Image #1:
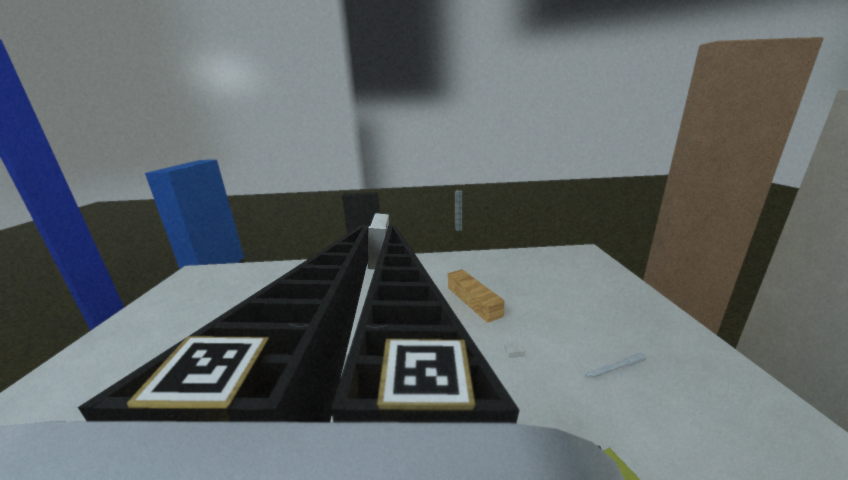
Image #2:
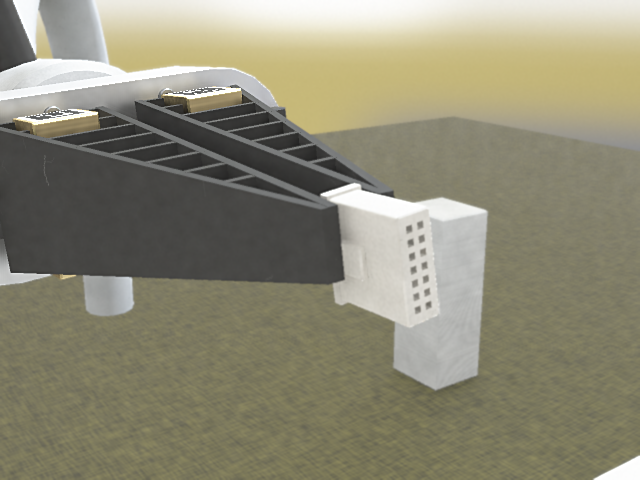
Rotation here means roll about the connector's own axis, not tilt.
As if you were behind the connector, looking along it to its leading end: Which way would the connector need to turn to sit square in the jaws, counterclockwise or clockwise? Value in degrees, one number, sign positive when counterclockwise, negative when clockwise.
3

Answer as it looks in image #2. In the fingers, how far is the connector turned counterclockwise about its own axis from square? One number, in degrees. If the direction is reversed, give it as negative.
3

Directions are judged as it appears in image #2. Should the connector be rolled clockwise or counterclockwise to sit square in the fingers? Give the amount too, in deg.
clockwise, 3 degrees

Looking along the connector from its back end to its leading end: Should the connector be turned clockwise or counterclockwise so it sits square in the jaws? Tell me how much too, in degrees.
counterclockwise, 3 degrees
